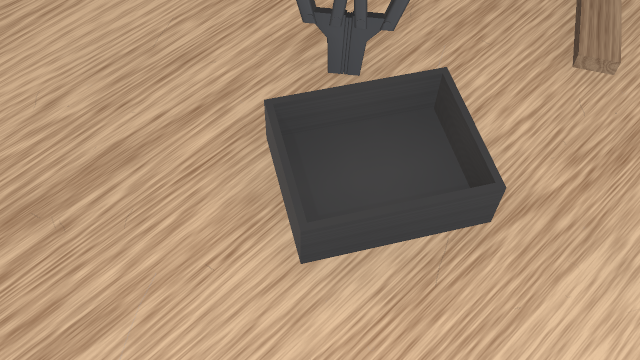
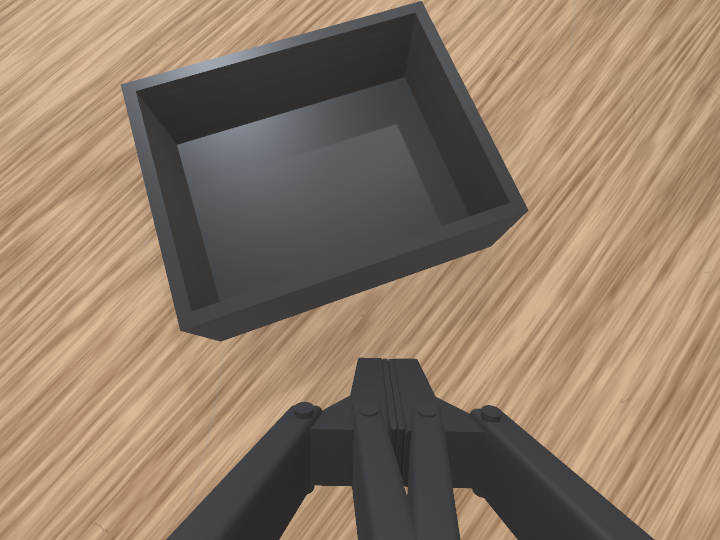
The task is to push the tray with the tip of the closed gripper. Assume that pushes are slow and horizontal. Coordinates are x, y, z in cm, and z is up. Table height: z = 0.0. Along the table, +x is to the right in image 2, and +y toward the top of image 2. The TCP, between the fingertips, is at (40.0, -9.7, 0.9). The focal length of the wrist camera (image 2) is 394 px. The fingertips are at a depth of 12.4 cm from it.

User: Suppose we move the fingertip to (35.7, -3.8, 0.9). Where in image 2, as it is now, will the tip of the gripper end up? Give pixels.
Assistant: (261, 206)

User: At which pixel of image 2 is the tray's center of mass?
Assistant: (321, 178)

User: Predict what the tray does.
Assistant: It slides, and turns clockwise by about 35° (seen from above).
